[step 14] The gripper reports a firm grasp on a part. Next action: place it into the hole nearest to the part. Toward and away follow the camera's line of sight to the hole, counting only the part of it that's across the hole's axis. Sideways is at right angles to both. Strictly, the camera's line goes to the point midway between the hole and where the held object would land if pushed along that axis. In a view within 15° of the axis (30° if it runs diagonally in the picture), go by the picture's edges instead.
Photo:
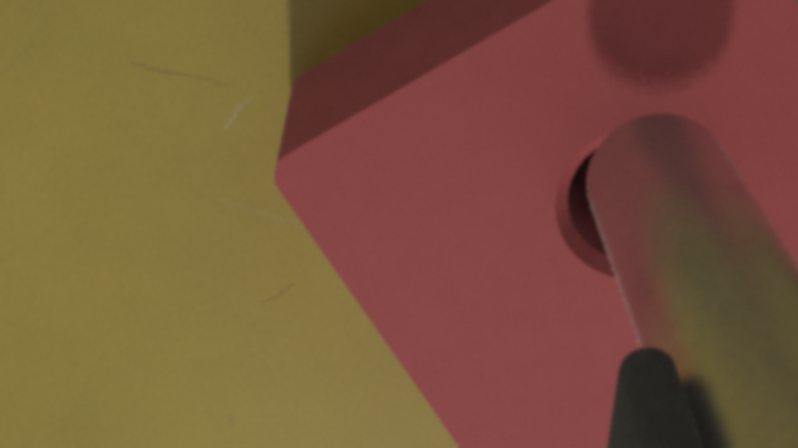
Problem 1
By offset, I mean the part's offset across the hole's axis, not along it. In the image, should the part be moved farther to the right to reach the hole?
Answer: No

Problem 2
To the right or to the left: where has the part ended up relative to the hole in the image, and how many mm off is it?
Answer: To the right, 3.2 mm

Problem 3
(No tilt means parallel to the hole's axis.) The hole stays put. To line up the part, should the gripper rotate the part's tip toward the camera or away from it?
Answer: Rotate the tip 2.0° toward the camera.

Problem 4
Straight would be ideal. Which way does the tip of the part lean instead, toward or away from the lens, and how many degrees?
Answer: Away from the lens, 2.0°

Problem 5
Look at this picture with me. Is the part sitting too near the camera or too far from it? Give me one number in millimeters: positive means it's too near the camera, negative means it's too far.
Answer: +6.0 mm

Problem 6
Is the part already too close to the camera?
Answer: Yes
